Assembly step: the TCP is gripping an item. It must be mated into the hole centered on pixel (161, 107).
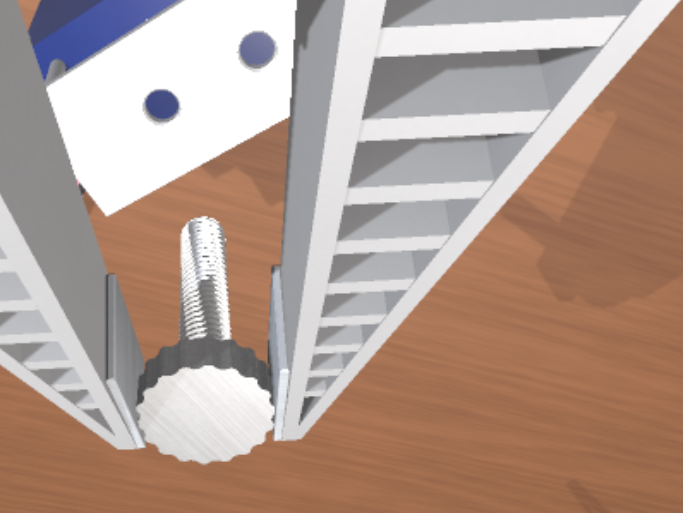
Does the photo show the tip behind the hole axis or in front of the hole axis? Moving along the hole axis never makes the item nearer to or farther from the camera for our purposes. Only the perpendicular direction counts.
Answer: In front
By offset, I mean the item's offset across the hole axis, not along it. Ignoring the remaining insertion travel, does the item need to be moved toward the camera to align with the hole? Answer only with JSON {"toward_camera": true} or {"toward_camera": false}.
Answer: {"toward_camera": false}
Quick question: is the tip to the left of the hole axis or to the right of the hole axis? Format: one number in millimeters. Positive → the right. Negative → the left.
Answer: 11.4
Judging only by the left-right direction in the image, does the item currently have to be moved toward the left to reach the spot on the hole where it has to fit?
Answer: Yes
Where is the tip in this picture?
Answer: [203, 235]
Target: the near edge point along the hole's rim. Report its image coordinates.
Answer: [162, 91]
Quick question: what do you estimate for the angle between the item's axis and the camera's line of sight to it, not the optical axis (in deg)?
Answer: 32
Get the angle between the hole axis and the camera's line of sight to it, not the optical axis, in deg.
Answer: 24
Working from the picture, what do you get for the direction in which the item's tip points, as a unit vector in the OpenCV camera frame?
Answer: [-0.05, -0.70, 0.71]
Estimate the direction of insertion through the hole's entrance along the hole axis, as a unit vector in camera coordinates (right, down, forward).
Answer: [-0.05, -0.70, 0.71]
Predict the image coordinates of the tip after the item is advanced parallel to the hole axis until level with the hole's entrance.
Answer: [200, 79]
